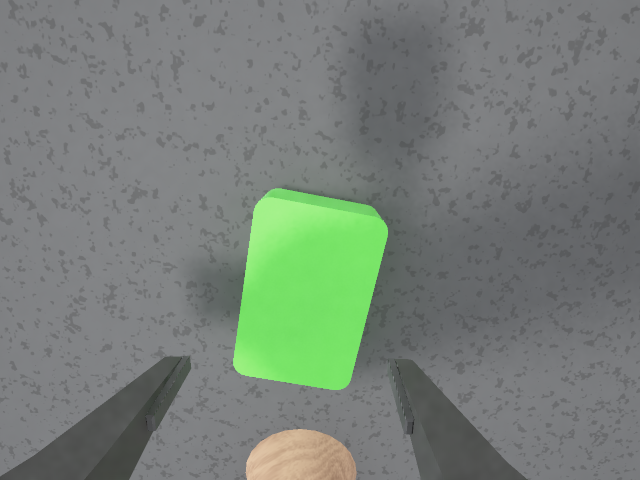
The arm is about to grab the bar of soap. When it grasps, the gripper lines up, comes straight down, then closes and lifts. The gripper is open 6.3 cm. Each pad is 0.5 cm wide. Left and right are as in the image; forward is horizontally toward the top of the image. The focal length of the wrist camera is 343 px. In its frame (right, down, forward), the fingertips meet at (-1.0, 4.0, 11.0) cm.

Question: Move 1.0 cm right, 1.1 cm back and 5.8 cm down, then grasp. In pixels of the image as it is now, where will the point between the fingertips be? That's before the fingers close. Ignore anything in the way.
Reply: (320, 308)

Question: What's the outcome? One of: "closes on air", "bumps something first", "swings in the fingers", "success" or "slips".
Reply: bumps something first

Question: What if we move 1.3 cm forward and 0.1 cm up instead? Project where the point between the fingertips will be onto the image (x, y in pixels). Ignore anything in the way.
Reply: (287, 328)

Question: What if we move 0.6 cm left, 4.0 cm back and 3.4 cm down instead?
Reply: (285, 391)

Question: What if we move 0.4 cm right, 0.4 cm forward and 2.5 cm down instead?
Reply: (306, 314)

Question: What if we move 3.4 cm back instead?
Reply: (291, 445)

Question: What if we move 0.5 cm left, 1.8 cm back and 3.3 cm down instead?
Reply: (284, 349)

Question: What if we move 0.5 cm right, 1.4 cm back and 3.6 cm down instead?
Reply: (309, 338)
